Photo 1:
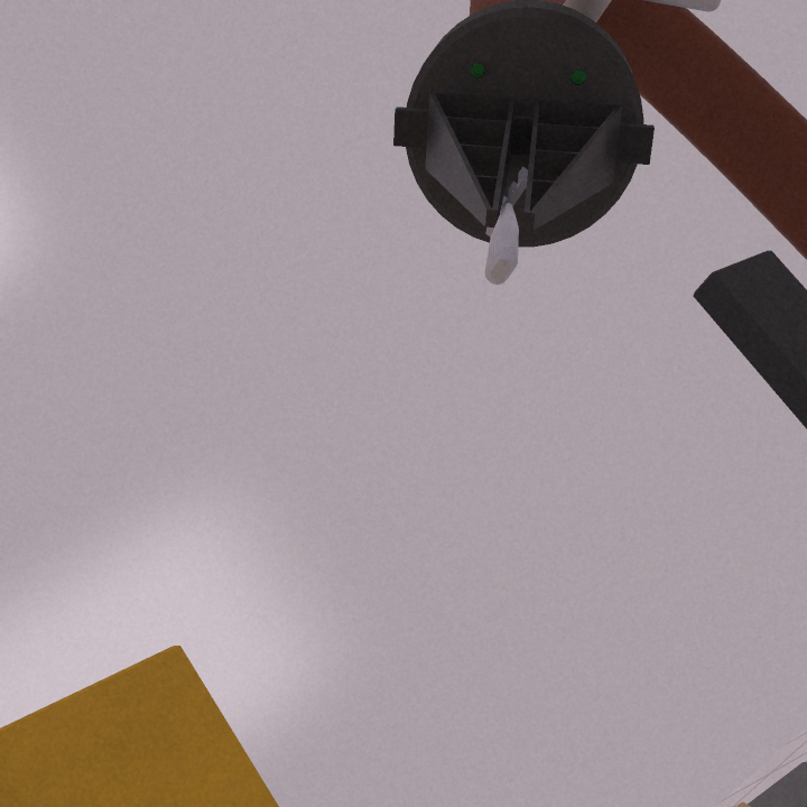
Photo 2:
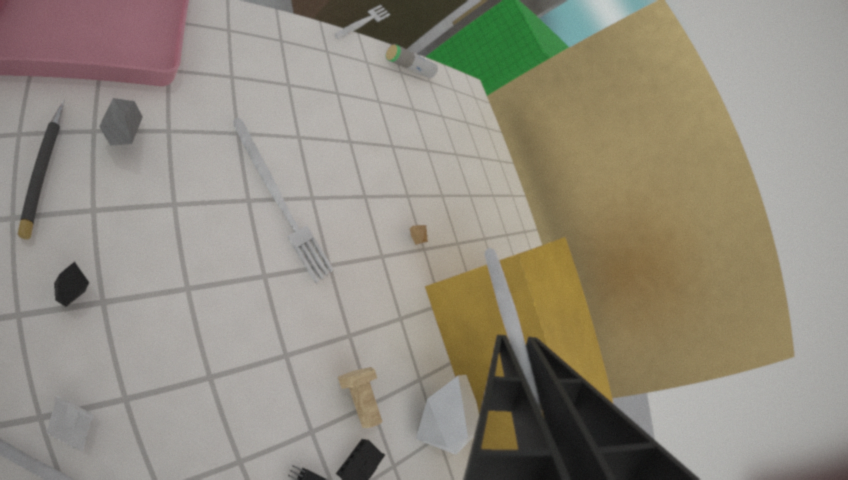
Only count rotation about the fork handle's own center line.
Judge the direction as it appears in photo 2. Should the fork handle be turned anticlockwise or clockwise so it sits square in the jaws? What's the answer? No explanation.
Clockwise
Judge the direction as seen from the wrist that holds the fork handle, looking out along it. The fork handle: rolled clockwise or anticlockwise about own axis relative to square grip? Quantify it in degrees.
29.7 degrees anticlockwise
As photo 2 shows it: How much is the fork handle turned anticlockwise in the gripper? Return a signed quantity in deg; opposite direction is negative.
29.7
